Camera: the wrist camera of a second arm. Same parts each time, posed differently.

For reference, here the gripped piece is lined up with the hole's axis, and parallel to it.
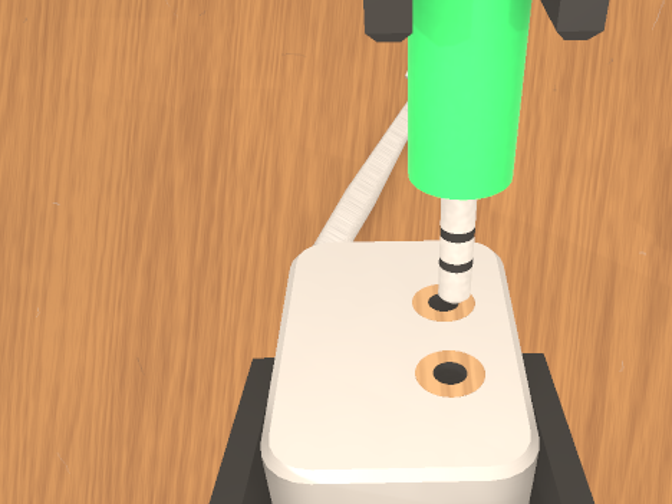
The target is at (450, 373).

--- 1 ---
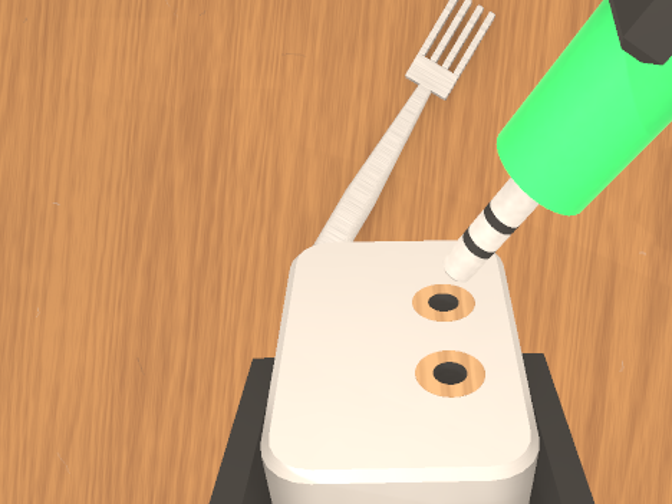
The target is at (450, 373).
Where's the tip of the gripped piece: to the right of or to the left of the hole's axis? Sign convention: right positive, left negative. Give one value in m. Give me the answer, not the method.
-0.0001
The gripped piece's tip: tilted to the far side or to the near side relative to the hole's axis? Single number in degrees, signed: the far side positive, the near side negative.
9
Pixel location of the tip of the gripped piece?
(453, 271)
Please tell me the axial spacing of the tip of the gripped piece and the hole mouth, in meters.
0.0158 m

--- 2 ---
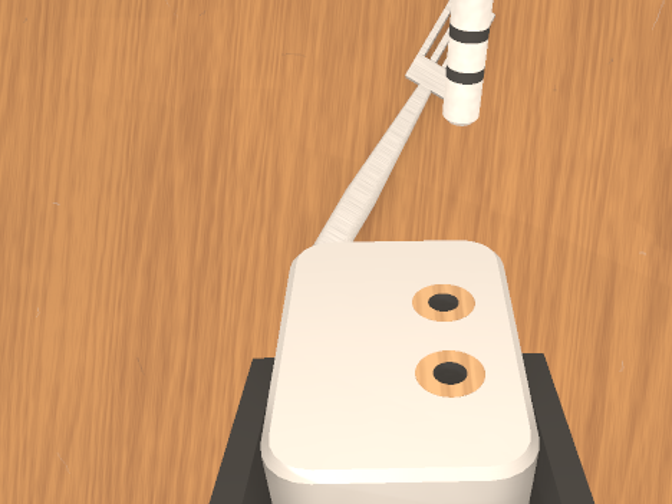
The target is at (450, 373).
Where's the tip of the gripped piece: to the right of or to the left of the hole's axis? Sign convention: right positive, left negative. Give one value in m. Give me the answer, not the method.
-0.0003
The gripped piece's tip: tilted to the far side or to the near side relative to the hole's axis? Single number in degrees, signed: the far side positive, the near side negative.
5
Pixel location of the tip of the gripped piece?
(460, 119)
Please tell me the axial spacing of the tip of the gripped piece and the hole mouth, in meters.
0.0280 m

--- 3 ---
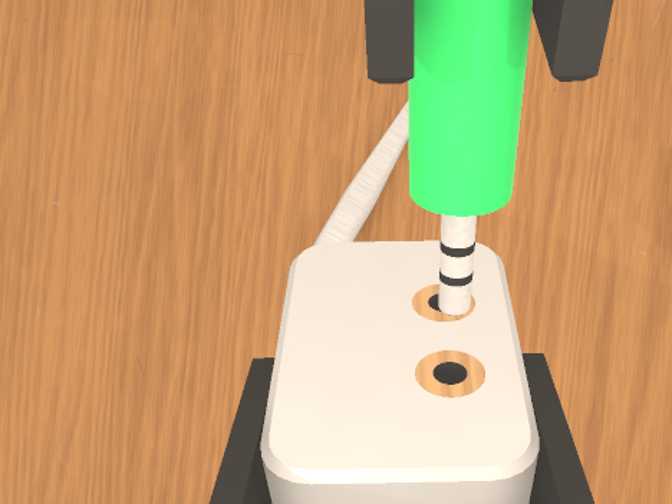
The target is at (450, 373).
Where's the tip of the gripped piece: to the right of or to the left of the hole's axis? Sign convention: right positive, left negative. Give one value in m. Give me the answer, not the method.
0.0001
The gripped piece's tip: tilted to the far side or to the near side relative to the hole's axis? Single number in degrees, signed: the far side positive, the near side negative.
0
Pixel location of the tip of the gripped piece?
(454, 309)
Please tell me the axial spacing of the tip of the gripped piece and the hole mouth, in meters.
0.0095 m

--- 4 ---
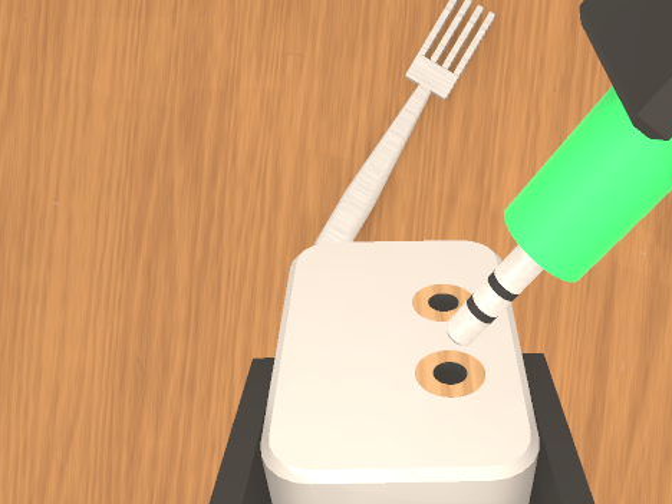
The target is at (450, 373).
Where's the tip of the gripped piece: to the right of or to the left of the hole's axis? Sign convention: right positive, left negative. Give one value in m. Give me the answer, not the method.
0.0004
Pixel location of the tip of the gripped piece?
(455, 336)
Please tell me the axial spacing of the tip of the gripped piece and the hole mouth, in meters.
0.0081 m

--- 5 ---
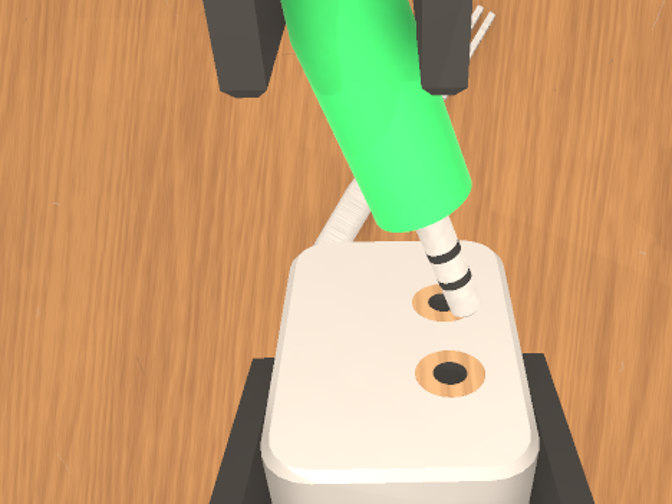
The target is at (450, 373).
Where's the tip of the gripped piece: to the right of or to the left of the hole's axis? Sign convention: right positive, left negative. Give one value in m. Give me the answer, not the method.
0.0016
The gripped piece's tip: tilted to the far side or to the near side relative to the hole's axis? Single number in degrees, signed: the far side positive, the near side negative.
3
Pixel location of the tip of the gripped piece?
(467, 309)
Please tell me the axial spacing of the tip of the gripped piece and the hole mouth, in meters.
0.0100 m

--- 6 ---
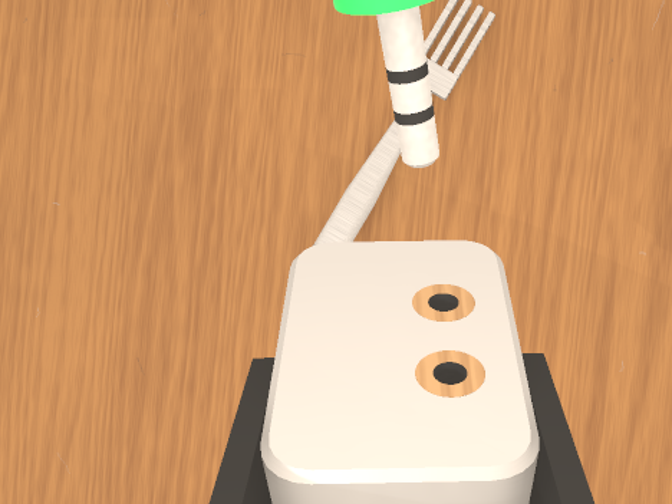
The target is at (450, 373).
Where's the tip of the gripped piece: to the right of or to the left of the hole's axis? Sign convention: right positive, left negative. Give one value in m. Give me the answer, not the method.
-0.0037
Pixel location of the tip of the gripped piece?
(421, 161)
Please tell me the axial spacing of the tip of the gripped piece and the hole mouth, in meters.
0.0263 m

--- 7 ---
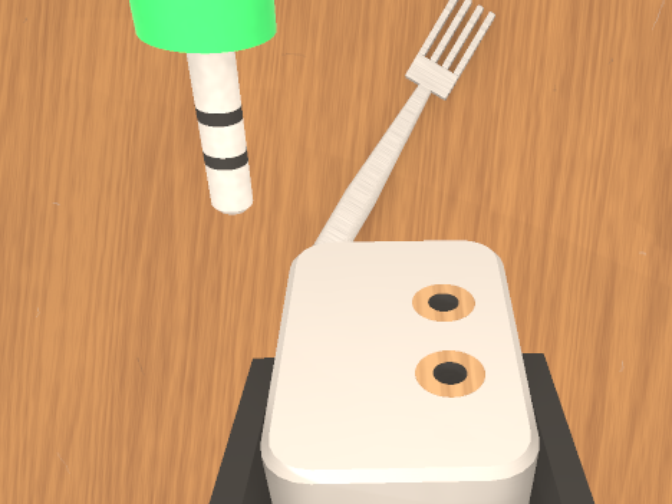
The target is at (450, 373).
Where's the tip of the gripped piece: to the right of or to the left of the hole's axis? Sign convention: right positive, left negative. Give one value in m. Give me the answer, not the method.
-0.0207
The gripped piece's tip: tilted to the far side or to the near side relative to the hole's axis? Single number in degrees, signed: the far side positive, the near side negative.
0
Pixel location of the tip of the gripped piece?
(233, 207)
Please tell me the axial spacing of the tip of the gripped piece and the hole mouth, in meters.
0.0258 m
